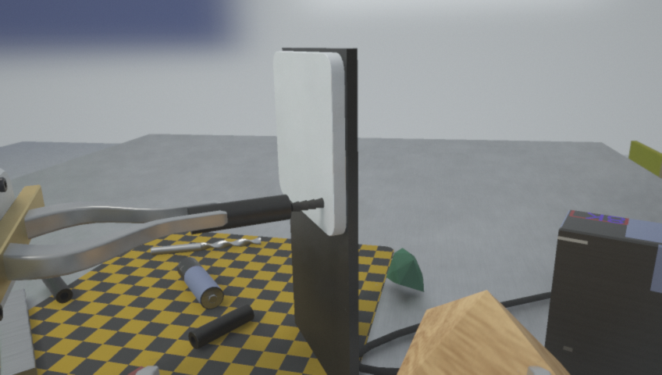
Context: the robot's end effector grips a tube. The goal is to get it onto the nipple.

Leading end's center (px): [288, 206]
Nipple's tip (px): [291, 207]
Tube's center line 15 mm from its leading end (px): [248, 212]
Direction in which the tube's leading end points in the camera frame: [0.92, -0.13, 0.36]
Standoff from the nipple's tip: 1.7 mm
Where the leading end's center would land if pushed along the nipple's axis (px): [292, 206]
